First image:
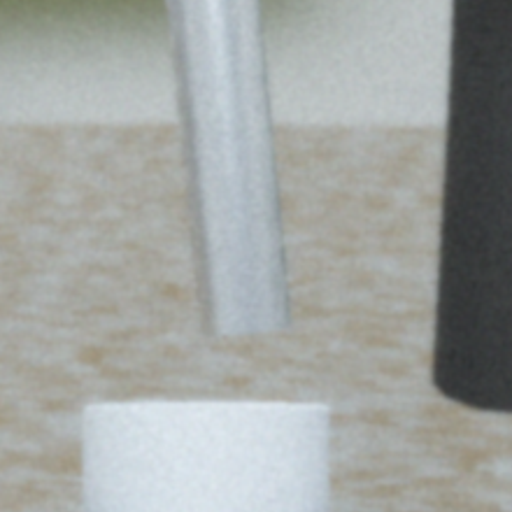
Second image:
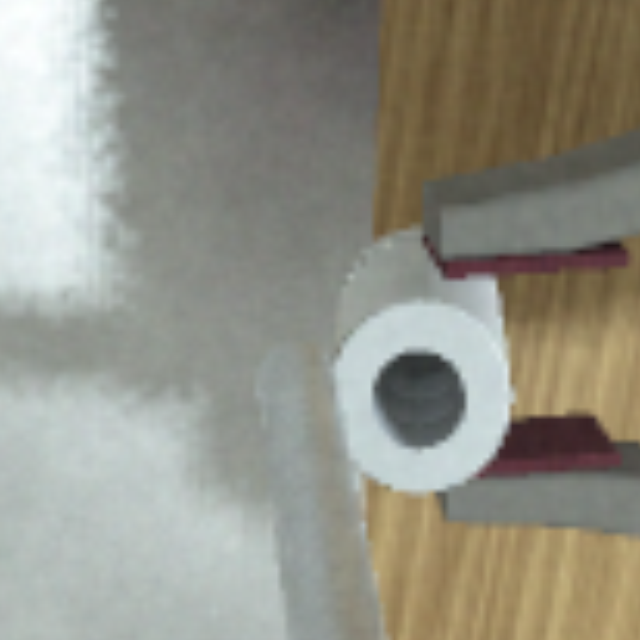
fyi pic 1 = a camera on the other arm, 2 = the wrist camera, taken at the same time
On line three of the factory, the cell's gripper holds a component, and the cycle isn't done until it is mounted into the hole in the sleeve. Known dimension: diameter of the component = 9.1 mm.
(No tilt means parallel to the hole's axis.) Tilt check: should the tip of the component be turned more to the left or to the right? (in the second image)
right
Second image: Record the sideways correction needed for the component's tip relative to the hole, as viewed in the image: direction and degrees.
Right, 7.1°
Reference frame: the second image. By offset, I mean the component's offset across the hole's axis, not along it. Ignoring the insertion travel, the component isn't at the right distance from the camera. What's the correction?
Move it farther from the camera.
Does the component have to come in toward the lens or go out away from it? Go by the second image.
out
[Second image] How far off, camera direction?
2.7 mm too close to the camera.
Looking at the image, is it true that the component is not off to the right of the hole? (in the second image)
Yes
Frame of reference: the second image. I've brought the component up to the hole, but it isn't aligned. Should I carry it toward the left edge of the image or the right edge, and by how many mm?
The right edge, 14.3 mm
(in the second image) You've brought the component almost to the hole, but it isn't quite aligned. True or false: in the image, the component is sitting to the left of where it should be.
True
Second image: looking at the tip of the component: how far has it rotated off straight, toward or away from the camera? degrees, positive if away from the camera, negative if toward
-5.5°
